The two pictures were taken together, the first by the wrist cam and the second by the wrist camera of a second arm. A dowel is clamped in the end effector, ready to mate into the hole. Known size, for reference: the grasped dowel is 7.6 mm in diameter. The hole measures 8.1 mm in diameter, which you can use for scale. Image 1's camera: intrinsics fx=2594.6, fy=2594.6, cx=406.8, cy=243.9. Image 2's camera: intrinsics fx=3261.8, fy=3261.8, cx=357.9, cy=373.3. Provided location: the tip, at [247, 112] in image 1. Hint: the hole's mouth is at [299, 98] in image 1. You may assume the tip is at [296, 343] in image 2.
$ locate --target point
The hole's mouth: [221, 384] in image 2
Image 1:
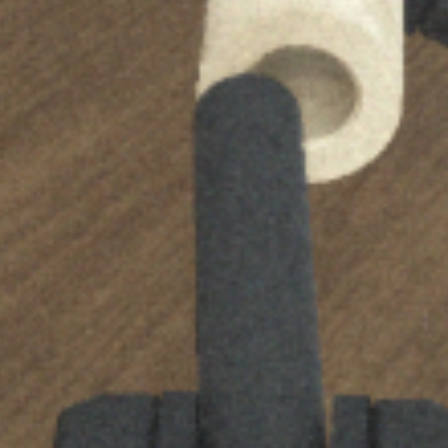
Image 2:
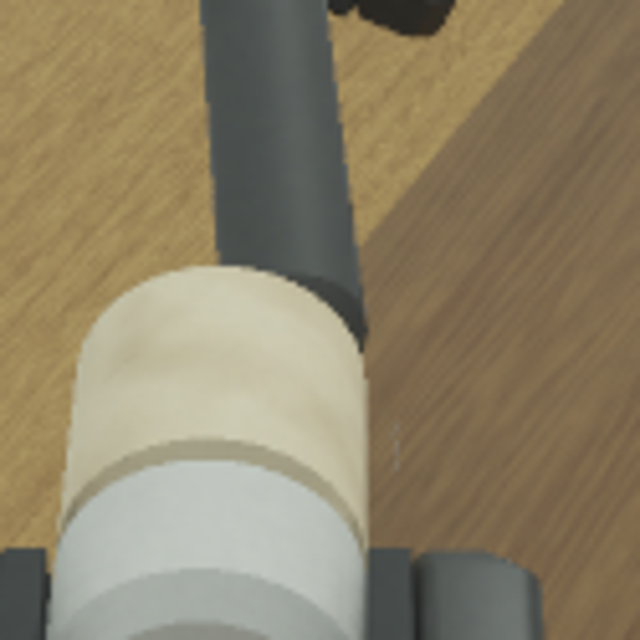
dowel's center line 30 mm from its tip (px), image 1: [259, 382]
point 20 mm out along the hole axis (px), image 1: [288, 261]
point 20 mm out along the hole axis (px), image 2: [233, 170]
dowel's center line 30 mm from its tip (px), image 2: [266, 36]
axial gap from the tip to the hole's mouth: 4.0 mm
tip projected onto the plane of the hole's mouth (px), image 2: [294, 390]
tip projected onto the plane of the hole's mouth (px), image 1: [250, 82]
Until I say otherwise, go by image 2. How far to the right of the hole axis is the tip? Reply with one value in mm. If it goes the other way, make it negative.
3.8
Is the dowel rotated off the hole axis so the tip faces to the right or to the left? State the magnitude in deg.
right, 4°
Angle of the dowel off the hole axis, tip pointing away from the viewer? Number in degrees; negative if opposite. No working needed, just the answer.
1
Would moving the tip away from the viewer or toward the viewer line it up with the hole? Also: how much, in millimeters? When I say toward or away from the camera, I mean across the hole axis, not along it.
toward, 0.2 mm
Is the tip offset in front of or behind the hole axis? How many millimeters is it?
behind, 0.2 mm
